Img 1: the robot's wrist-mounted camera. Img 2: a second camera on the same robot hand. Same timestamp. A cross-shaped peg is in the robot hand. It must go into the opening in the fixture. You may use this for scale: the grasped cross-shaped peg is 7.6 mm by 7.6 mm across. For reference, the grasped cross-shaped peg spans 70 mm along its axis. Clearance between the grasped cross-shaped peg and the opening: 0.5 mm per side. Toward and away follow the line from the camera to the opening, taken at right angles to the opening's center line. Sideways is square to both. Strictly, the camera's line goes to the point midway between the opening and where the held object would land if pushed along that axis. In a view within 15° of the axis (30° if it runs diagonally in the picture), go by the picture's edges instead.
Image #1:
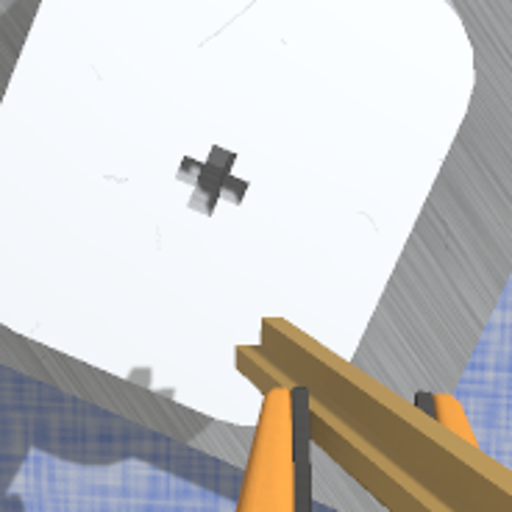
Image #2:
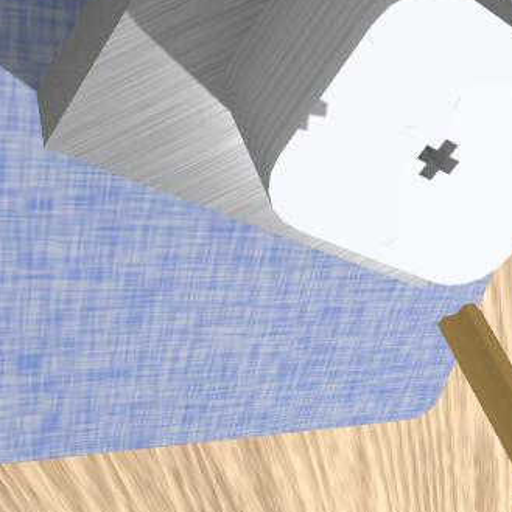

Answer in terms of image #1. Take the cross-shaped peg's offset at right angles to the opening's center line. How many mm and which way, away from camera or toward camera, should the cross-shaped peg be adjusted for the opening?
6.9 mm toward the camera.
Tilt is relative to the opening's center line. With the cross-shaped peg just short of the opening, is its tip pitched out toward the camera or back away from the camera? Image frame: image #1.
Back away from the camera
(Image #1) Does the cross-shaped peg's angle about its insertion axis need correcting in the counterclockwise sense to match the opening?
No.
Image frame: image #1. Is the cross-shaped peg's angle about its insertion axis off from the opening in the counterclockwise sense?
Yes.
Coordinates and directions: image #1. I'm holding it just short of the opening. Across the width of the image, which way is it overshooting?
To the right.
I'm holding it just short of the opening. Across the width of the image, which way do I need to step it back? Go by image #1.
To the left.
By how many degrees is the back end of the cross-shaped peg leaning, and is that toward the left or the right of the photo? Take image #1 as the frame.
14°, toward the right.
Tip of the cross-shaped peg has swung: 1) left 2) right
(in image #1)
1
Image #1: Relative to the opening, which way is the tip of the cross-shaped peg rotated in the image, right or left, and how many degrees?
Left, 14 degrees
